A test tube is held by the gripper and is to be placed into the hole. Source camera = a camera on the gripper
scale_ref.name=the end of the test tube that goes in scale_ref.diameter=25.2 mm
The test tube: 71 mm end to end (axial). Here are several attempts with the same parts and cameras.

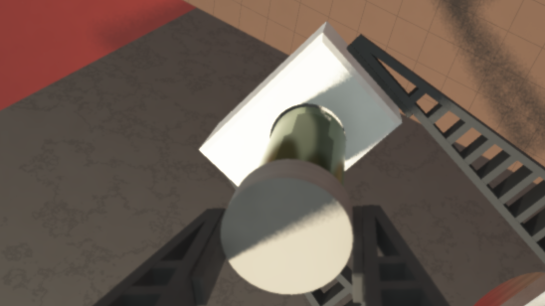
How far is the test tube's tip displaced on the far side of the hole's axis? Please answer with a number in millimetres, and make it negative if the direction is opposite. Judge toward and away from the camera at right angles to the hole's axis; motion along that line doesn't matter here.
-0.1

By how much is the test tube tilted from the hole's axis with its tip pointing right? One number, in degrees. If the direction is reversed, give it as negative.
0

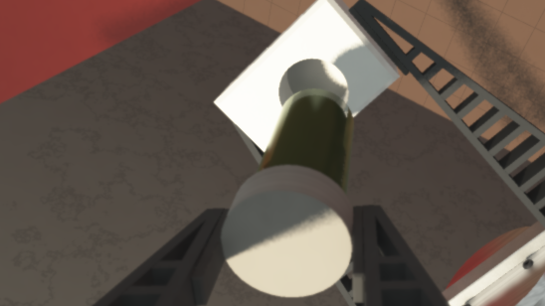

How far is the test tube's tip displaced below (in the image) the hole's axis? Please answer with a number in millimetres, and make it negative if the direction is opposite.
+3.5

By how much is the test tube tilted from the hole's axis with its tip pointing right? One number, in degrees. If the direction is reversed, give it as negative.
+2

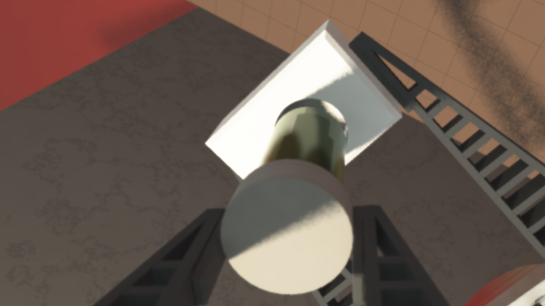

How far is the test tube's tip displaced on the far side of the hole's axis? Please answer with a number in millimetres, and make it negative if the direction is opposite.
0.0

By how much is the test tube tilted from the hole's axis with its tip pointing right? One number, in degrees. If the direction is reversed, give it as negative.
0
